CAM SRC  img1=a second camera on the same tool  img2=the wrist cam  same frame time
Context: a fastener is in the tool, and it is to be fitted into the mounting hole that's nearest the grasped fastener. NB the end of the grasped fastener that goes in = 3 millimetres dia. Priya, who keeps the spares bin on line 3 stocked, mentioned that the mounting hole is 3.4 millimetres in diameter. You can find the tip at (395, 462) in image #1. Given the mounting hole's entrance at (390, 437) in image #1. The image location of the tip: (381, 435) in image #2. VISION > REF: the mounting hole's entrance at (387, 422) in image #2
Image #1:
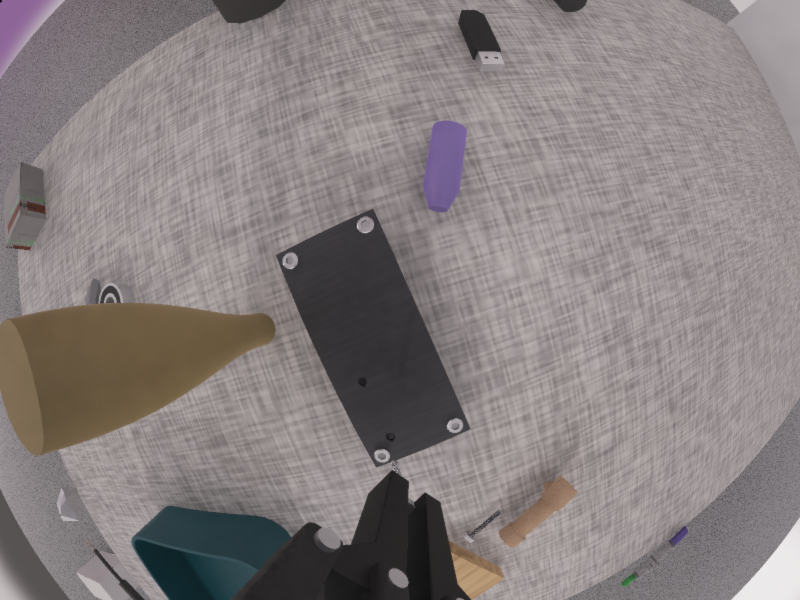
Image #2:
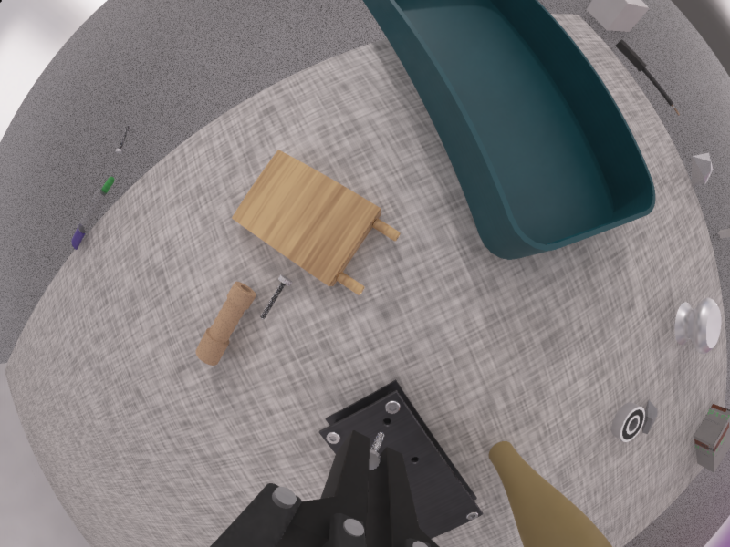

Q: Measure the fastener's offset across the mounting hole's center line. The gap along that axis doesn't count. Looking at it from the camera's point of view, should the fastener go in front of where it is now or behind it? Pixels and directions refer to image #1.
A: front

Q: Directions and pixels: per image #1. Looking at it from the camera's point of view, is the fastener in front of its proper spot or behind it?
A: behind

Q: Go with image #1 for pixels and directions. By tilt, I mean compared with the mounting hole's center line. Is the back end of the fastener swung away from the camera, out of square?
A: Yes

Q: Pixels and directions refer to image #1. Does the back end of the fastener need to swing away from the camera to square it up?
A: No

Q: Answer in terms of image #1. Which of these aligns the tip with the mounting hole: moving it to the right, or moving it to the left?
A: left

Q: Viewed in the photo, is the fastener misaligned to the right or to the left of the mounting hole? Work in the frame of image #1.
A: Right
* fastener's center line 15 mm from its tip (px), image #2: (374, 449)
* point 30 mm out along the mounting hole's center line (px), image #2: (386, 455)
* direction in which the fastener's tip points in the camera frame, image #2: [0.19, 0.15, 0.97]
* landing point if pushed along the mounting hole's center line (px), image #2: (382, 418)
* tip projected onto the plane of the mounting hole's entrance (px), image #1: (395, 443)

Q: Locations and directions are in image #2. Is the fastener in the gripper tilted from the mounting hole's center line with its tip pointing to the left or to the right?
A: right

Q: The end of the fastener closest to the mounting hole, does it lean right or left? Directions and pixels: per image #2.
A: It leans right.
